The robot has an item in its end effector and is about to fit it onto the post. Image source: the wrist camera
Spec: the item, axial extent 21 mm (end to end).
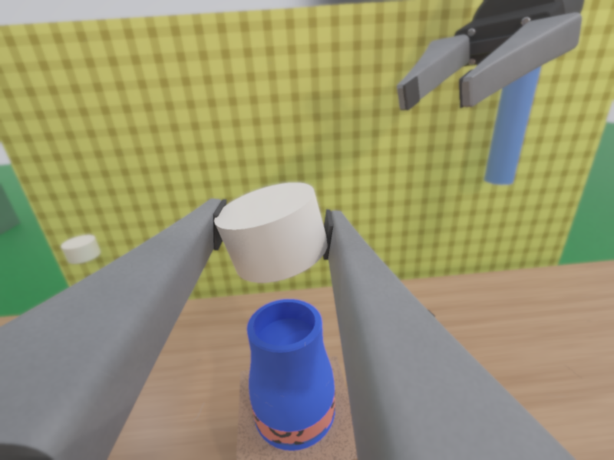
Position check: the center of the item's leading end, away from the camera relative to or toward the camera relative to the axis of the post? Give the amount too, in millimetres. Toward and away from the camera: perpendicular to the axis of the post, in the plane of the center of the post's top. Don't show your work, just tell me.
Away, 0.8 mm
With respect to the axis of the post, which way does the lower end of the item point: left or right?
Right
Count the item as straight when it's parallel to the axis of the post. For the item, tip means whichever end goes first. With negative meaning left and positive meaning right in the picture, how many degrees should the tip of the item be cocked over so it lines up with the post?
-11°
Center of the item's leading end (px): [281, 253]
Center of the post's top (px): [284, 321]
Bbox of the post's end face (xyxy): [248, 298, 320, 349]
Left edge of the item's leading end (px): [236, 266]
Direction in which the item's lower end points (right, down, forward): [0.26, 0.86, 0.44]
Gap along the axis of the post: 33.3 mm
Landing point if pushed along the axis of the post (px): [289, 319]
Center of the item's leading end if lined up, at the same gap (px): [276, 254]
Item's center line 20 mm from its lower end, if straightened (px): [276, 204]
